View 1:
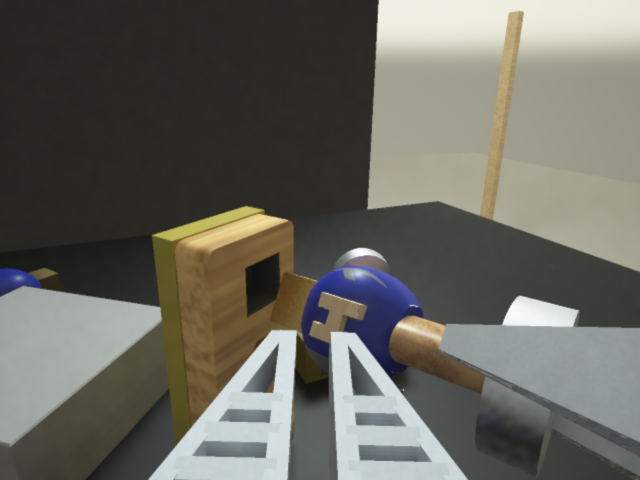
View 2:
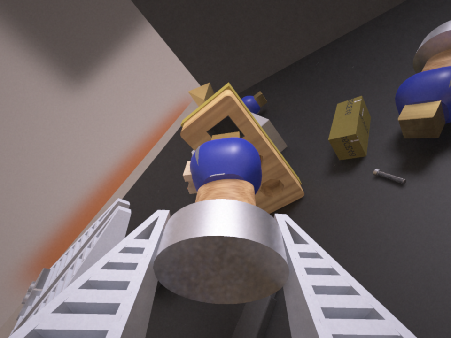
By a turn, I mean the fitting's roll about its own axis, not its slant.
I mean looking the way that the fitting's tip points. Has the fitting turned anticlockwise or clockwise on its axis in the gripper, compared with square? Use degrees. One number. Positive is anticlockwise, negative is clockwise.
13
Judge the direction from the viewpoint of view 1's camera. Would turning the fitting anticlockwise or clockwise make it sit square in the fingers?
clockwise
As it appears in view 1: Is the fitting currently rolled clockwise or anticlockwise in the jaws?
anticlockwise
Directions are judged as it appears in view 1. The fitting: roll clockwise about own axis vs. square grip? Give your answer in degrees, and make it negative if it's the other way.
-13
